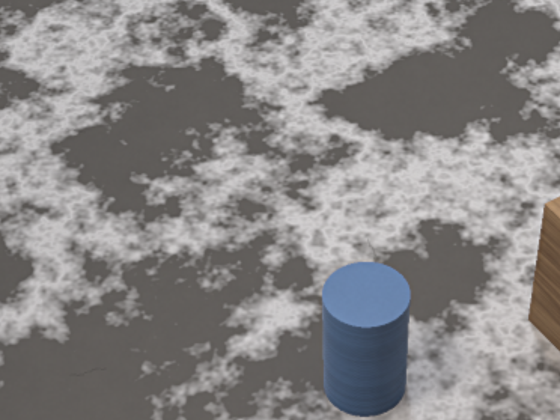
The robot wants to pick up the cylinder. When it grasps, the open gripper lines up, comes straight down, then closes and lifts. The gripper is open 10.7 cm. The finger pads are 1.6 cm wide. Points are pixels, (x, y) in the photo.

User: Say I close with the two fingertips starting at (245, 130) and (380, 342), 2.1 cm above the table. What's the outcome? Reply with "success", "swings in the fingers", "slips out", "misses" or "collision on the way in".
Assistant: collision on the way in
